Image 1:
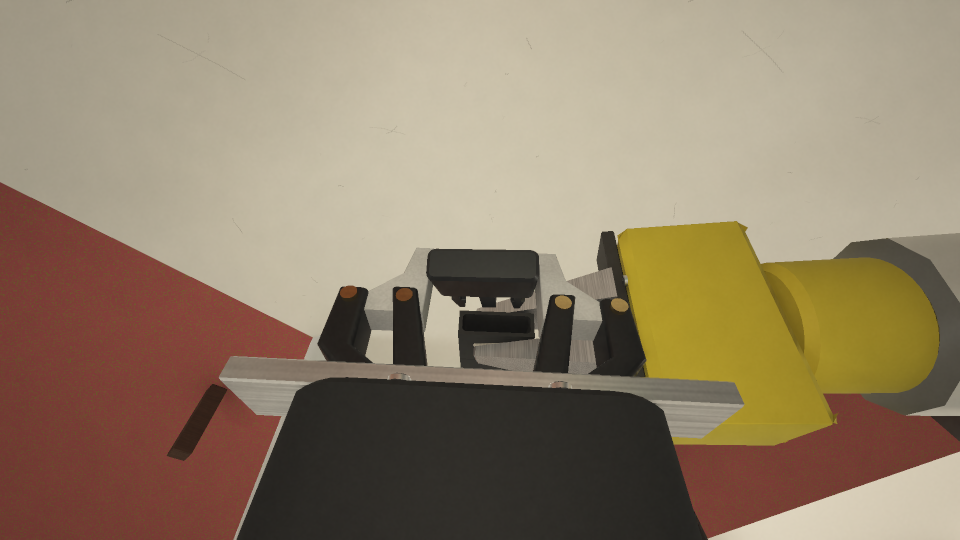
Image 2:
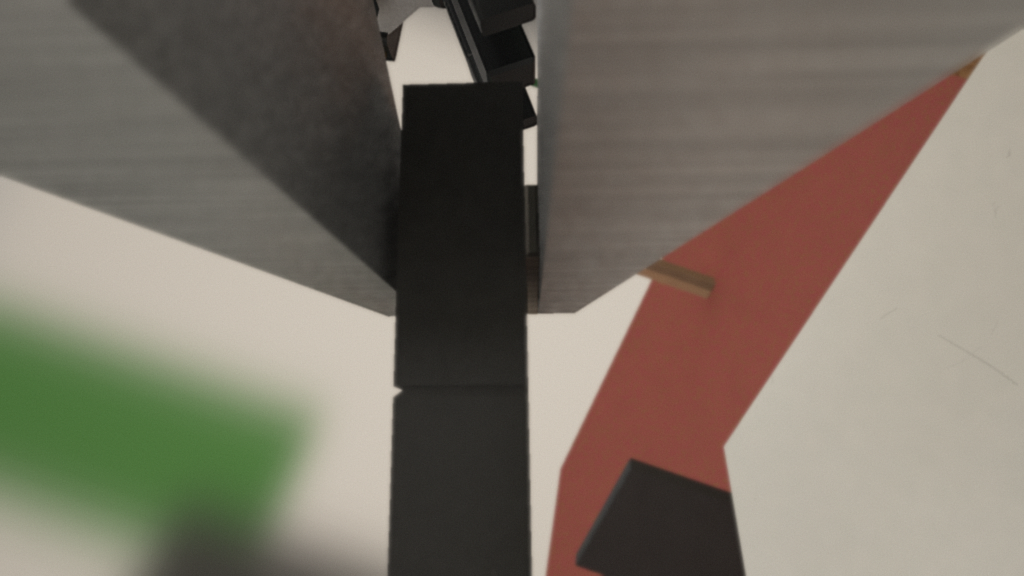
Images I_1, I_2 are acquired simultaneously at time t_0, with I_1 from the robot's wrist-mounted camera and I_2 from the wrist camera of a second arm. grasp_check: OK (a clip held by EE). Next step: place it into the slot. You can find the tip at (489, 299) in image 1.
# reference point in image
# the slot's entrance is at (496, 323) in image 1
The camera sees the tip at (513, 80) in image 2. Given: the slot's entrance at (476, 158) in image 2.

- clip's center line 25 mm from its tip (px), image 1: (486, 285)
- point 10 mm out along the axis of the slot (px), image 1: (497, 312)
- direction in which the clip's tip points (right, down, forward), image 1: [0.07, 0.27, 0.96]
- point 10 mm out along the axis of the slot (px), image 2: (476, 83)
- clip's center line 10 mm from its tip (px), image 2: (488, 21)
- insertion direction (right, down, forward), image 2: [0.01, 0.97, -0.24]
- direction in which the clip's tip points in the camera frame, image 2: [0.33, 0.90, -0.30]
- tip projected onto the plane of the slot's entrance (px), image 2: (514, 170)
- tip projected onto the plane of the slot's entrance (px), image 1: (488, 313)

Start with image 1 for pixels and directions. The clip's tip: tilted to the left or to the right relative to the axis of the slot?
right

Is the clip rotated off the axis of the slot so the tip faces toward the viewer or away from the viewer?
away

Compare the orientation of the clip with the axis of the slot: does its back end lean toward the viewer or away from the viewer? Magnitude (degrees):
toward, 19°

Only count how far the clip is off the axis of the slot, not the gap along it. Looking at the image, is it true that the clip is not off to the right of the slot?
Yes

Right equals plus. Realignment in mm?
3.9 mm

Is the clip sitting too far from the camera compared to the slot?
Yes

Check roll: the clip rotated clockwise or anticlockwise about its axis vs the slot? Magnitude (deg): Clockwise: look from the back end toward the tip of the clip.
clockwise, 1°
